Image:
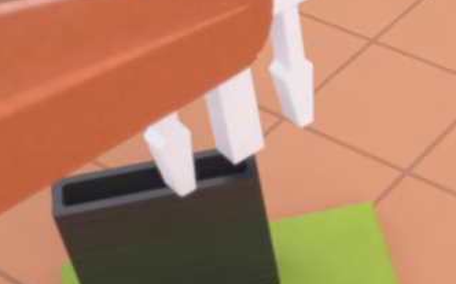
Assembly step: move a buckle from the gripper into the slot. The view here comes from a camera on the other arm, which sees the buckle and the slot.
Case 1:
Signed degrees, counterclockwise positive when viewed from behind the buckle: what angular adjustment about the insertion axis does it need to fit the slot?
-28

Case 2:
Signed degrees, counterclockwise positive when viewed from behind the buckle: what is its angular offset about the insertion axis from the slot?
+28
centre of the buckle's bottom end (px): [241, 149]
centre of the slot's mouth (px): [154, 178]
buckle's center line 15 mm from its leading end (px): [228, 89]
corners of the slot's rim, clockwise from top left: [61, 184], [243, 149], [248, 171], [62, 207]
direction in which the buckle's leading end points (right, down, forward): [0.06, 0.68, 0.73]
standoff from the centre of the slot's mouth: 2.7 mm
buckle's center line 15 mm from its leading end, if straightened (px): [228, 89]
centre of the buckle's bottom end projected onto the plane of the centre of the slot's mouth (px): [243, 160]
